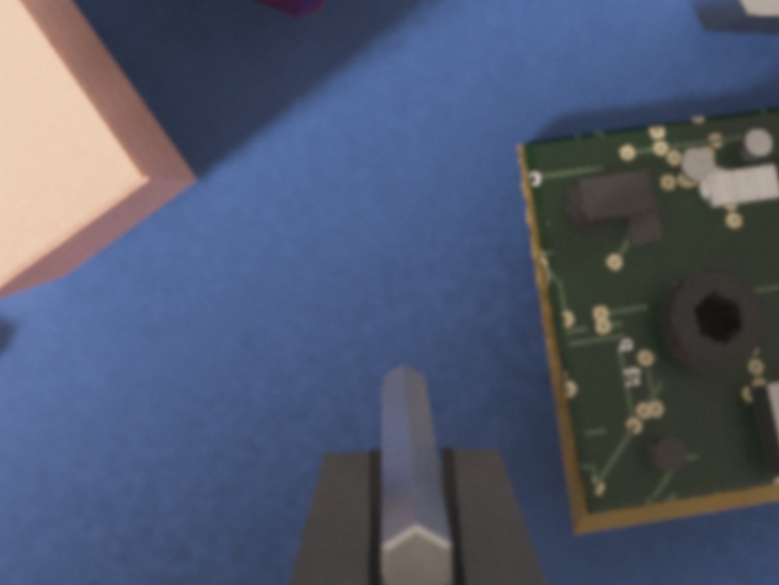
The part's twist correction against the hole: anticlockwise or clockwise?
The twist correction is anticlockwise.
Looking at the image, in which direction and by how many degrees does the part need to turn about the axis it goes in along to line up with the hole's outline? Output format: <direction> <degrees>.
counterclockwise 7
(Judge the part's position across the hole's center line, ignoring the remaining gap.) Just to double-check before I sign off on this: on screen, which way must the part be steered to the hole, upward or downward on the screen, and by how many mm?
Upward, 9.2 mm
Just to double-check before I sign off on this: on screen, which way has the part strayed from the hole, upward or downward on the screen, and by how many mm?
Downward, 9.2 mm
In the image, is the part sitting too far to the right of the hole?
No
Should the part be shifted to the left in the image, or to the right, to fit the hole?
It should be shifted to the right.
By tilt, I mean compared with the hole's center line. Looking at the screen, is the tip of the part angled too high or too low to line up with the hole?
Too high
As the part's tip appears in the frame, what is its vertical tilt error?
Tip tilted up
